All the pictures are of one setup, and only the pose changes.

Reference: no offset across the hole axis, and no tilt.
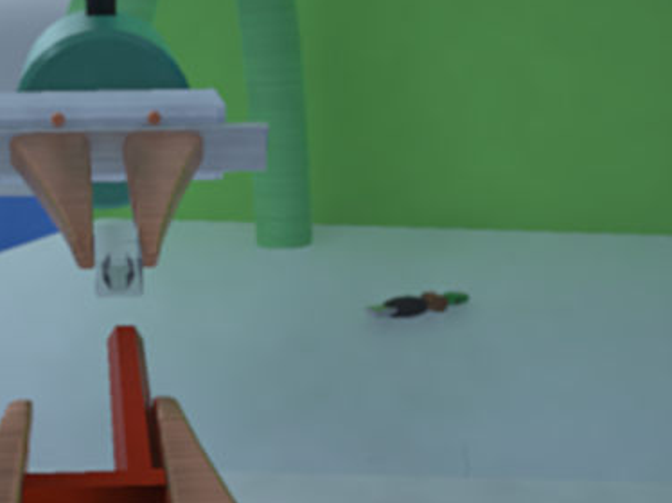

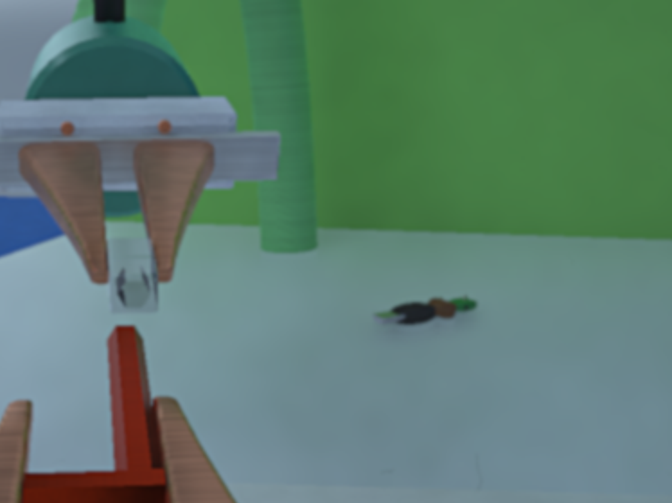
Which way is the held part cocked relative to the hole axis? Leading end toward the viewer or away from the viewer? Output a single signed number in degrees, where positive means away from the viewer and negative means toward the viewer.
0
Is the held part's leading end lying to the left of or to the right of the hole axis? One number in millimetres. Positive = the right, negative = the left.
-3.1
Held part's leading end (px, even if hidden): (124, 337)
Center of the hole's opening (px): (134, 294)
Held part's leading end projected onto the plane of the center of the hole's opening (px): (120, 287)
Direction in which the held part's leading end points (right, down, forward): [-0.04, -0.39, 0.92]

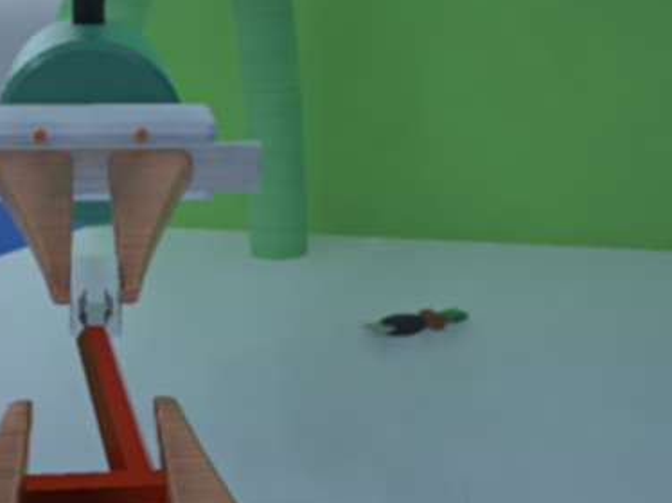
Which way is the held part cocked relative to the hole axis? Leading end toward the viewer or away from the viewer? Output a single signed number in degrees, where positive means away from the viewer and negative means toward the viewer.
-1
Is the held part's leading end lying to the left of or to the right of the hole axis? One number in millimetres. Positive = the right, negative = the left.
-0.7
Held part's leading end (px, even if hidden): (93, 338)
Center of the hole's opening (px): (95, 317)
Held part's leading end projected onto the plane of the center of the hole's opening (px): (92, 311)
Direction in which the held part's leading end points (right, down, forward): [-0.16, -0.39, 0.90]

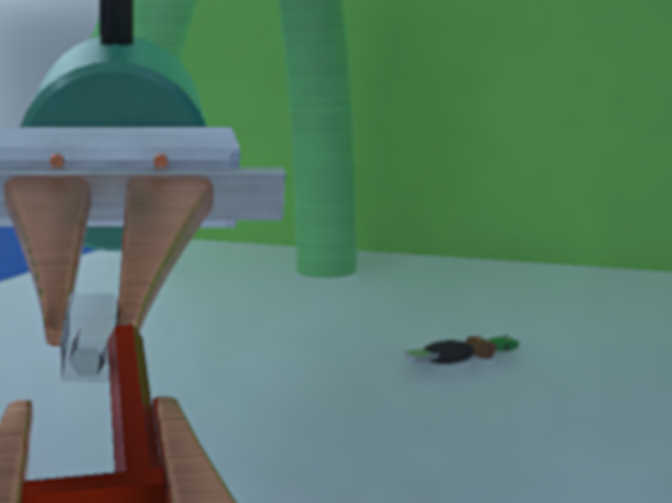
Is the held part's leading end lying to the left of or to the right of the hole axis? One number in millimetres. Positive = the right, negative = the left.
7.4
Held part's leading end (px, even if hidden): (124, 337)
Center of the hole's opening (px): (87, 362)
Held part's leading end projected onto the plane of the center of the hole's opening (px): (125, 334)
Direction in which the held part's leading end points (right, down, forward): [-0.04, -0.39, 0.92]

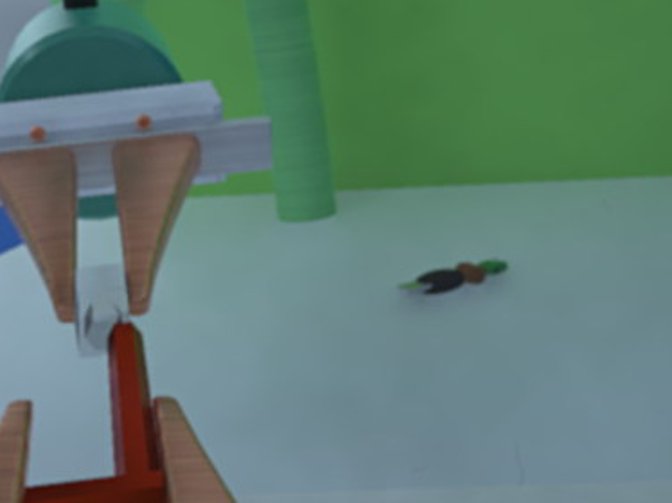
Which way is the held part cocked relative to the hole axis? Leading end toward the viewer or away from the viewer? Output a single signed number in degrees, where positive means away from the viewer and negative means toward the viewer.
1
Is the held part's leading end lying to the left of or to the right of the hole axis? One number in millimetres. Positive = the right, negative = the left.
4.2
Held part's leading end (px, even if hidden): (124, 335)
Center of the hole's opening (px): (103, 335)
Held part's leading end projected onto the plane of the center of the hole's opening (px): (124, 334)
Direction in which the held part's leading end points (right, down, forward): [-0.04, -0.41, 0.91]

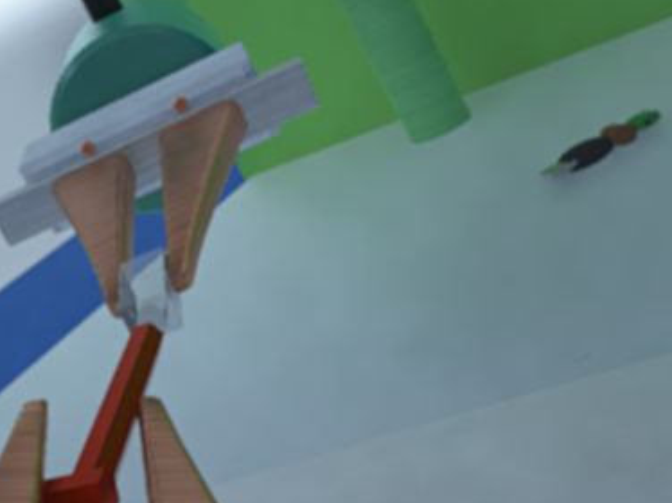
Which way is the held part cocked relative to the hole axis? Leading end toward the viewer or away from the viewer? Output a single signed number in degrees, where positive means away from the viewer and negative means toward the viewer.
1
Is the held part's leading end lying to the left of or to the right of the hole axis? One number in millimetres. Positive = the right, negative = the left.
-0.5
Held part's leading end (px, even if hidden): (148, 336)
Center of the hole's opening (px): (150, 319)
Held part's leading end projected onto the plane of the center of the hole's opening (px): (147, 314)
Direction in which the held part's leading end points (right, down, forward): [0.22, -0.41, 0.89]

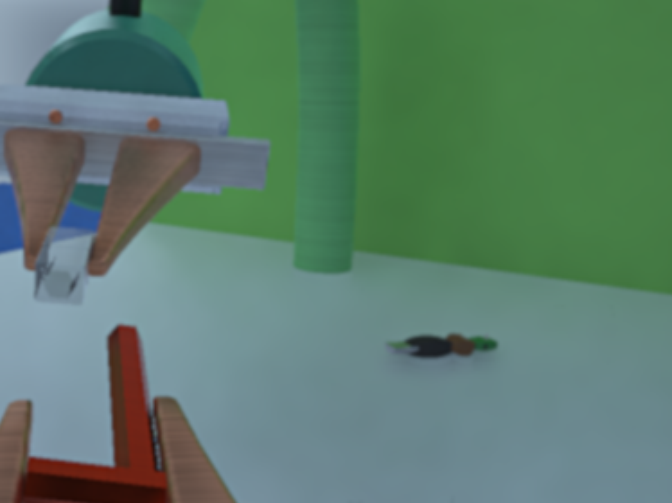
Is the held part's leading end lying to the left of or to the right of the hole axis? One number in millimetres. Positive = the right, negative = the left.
16.5
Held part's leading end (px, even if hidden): (124, 337)
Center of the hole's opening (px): (58, 284)
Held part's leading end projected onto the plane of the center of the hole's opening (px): (130, 293)
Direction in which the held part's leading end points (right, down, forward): [-0.04, -0.39, 0.92]
